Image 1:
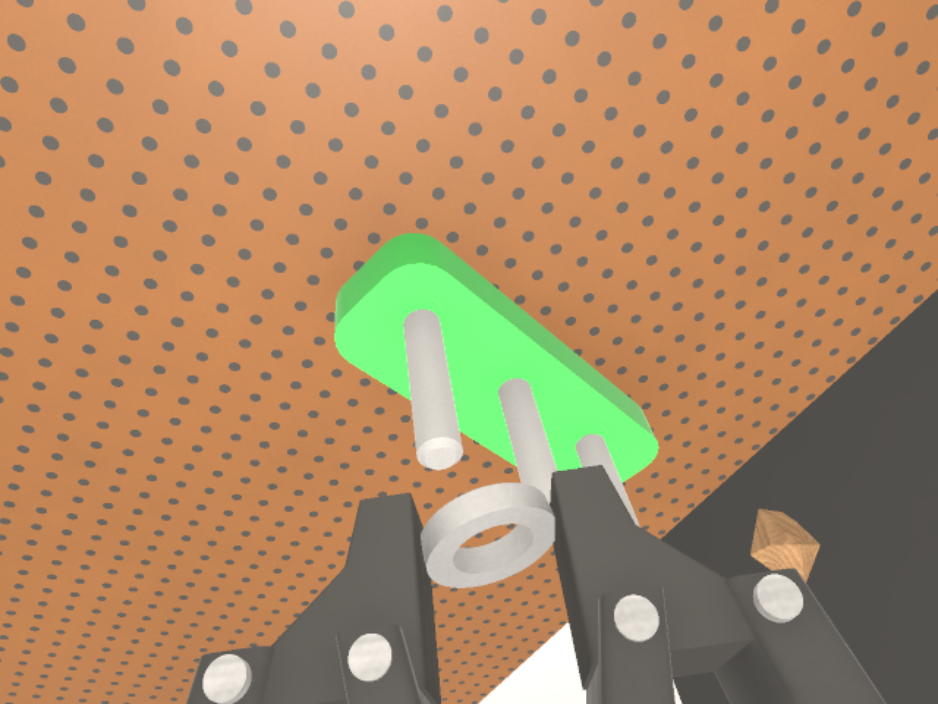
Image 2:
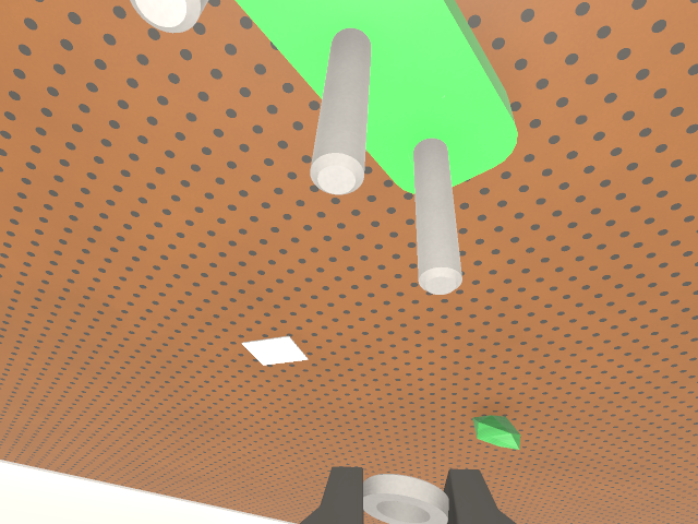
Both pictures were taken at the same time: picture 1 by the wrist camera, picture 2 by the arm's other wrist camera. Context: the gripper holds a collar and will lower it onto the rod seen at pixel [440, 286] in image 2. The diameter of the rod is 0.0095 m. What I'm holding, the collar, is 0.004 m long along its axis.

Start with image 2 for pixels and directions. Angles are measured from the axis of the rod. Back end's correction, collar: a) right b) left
a
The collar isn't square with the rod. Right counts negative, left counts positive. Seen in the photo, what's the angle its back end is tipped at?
8°
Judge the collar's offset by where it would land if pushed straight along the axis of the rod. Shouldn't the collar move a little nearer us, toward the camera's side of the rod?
Yes
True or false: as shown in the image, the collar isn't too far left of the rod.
False
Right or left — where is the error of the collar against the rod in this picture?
Left
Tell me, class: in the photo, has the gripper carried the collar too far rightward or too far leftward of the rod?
It has carried it too far leftward.
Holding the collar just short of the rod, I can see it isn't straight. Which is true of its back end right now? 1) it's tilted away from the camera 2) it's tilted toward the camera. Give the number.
2
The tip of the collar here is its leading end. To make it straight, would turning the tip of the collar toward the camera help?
Yes
